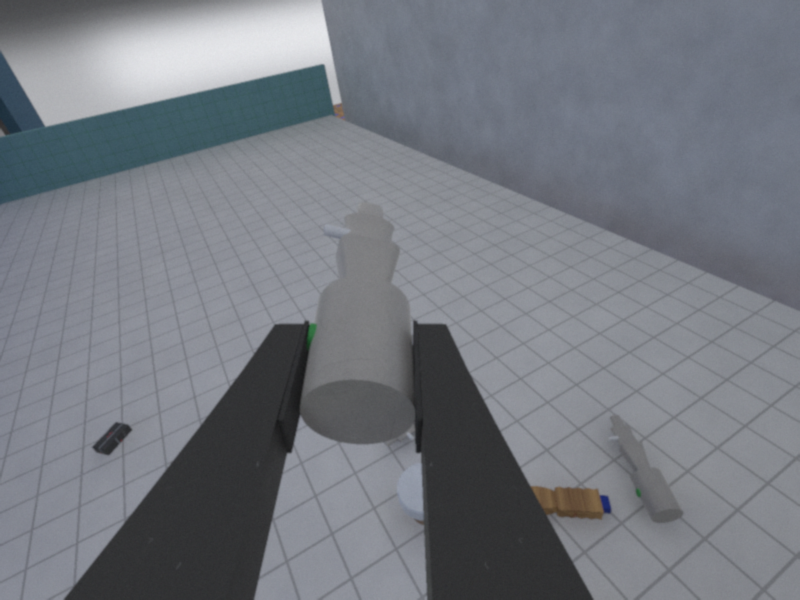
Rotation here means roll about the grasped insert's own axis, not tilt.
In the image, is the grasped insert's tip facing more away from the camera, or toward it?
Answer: away
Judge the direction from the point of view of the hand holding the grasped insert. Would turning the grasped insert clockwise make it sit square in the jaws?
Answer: no
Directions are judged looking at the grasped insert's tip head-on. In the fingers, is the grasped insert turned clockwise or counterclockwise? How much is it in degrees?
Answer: counterclockwise, 15°
